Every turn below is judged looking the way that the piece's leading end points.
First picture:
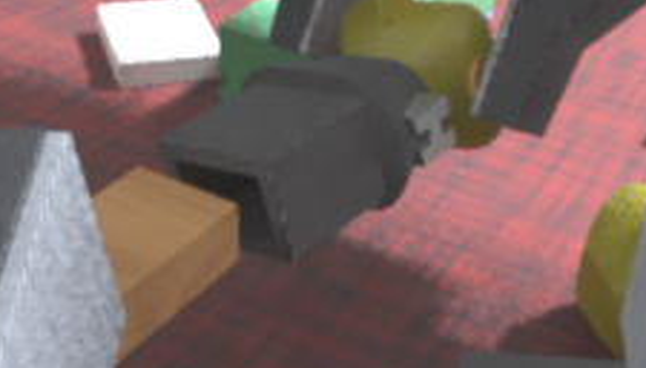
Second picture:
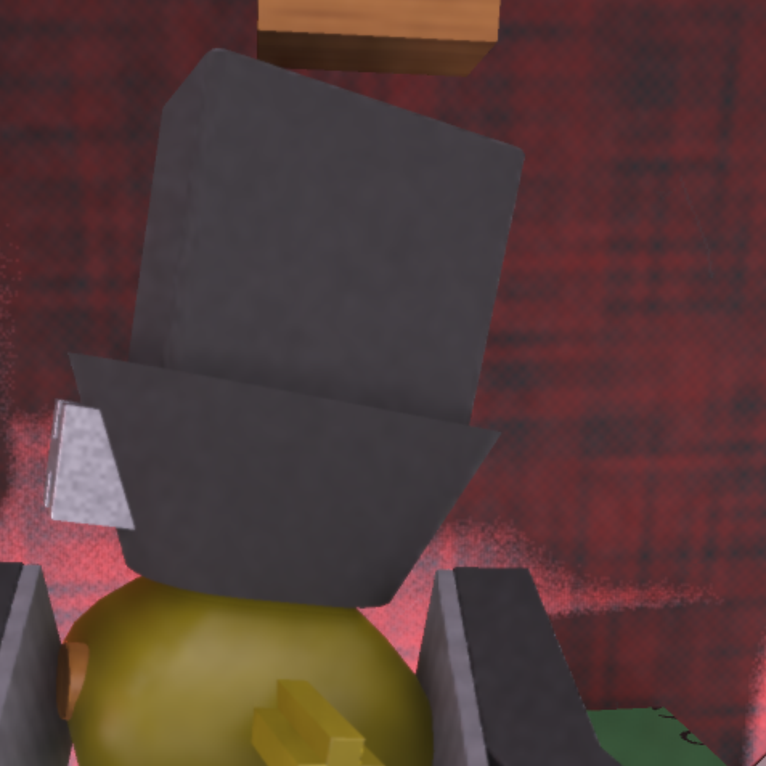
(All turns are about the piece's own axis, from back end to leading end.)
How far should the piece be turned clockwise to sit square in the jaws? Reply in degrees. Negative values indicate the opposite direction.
-18.3
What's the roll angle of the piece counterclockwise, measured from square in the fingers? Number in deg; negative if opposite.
-18.3
